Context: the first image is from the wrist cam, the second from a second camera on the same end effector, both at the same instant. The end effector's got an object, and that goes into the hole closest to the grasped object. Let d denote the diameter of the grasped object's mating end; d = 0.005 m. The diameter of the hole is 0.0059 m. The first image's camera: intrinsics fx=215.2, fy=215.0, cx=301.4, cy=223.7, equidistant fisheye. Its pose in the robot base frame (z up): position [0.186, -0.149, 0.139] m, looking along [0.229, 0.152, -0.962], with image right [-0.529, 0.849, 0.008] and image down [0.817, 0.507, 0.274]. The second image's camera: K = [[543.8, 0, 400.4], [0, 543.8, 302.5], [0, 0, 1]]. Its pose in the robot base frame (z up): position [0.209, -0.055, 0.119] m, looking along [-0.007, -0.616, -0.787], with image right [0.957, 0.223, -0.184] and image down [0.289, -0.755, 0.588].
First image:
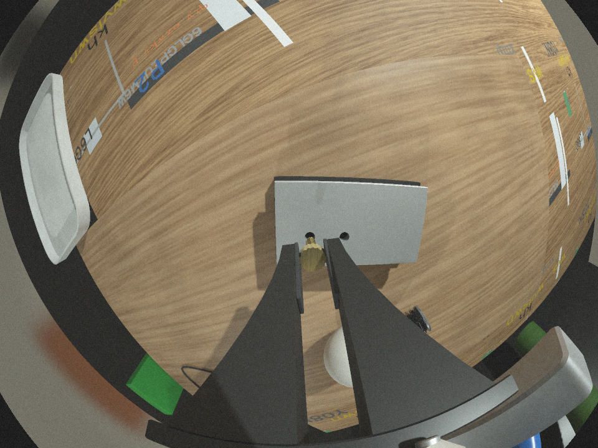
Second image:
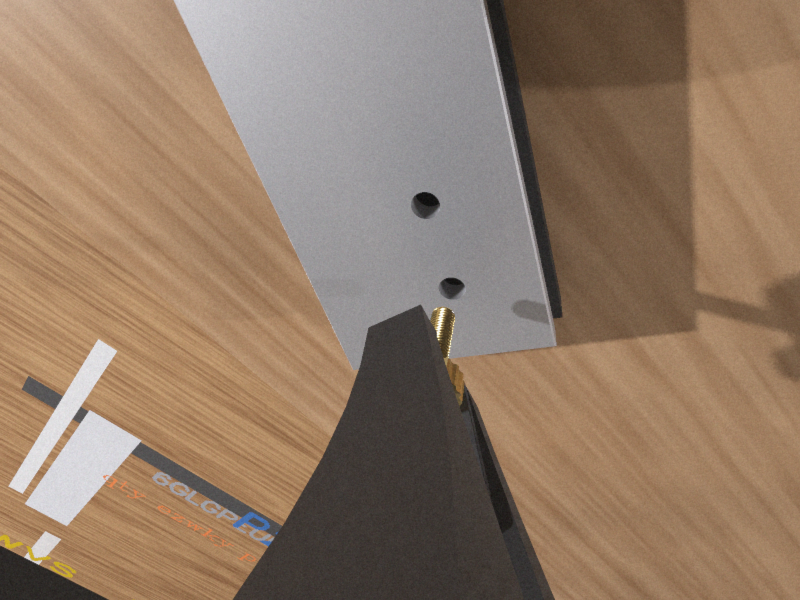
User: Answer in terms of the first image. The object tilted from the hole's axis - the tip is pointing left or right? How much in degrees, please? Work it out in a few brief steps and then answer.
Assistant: Tip at (310, 241)
20 mm back along its center line: (312, 256)
If it were straight, that would be at (312, 256)
The difference has a component of 0.0 px right
At about 2.23 px/mm, that's 0.0 / 2.23 = 0.0 mm
Its rear end leans asin(0.0 / 20) = 0° that way
Answer: 0 degrees

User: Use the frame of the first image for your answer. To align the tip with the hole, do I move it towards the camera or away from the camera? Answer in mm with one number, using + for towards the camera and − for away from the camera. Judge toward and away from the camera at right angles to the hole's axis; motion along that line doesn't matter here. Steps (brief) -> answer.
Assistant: The first image: tip at (310, 241), hole at (309, 236)
The second image: tip at (443, 315), hole at (452, 288)
Let g be the gap along the axis, d the offset away from the first image's camera, and s the offset to the right in the first image
s ≈ 0.0 mm
In the first image it looks 2.4 mm out along the axis: 0.33 g + 0.94 d = 2.4
In the second image it looks 5.7 mm out along the axis: 0.58 g - 0.44 d - 0.69 s = 5.7
Solving: g = 9.3 mm, d = -0.7 mm
Answer: -0.7

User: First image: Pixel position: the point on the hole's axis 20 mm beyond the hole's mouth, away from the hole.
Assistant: (311, 250)

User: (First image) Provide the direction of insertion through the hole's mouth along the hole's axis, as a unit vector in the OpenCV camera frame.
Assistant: [-0.01, -0.27, 0.96]

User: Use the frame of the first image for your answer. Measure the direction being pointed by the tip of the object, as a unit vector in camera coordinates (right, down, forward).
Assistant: [-0.01, -0.27, 0.96]

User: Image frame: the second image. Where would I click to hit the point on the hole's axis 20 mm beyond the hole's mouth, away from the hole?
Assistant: (440, 348)

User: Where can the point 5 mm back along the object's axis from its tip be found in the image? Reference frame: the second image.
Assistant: (440, 331)

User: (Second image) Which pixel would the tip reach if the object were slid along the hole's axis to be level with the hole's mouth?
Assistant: (448, 289)

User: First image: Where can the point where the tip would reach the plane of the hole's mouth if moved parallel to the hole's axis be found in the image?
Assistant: (309, 235)

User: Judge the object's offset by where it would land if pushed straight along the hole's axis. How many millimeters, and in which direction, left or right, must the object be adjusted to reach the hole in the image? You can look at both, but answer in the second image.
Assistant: 0.7 mm, right

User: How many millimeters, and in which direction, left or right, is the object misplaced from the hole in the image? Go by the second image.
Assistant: 0.7 mm, left
